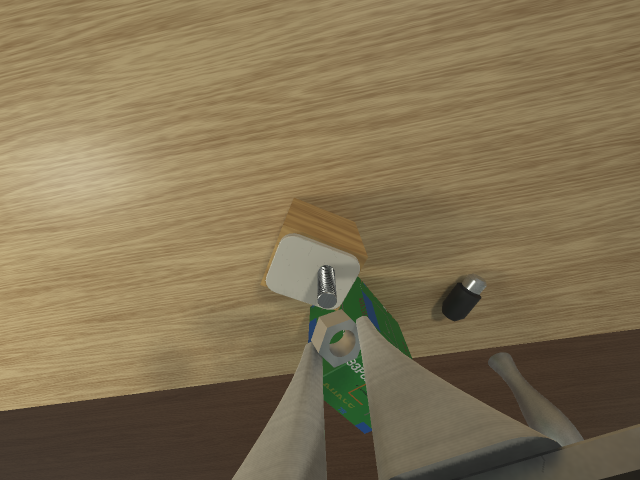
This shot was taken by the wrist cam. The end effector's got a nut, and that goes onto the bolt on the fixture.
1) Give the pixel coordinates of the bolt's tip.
(327, 301)

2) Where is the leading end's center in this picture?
(333, 331)

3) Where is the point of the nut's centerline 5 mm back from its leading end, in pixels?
(338, 338)

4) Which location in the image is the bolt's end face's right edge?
(337, 300)

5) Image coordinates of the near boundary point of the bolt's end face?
(326, 292)

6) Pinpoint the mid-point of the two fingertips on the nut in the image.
(338, 335)

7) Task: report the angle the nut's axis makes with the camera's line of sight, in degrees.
38

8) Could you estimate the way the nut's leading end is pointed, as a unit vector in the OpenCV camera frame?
[-0.35, -0.16, 0.92]

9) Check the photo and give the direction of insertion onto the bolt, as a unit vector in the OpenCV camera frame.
[0.00, -0.41, 0.91]

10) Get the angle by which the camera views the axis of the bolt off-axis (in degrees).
38

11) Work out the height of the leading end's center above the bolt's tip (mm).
24.9

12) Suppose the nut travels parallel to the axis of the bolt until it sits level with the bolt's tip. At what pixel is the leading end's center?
(330, 292)

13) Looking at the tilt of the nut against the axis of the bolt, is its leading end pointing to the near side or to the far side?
Far side

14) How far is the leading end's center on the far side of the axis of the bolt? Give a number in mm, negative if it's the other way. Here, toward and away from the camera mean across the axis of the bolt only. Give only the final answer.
-5.1

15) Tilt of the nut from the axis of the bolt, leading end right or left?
Left

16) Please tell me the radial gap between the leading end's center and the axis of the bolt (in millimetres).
5.5
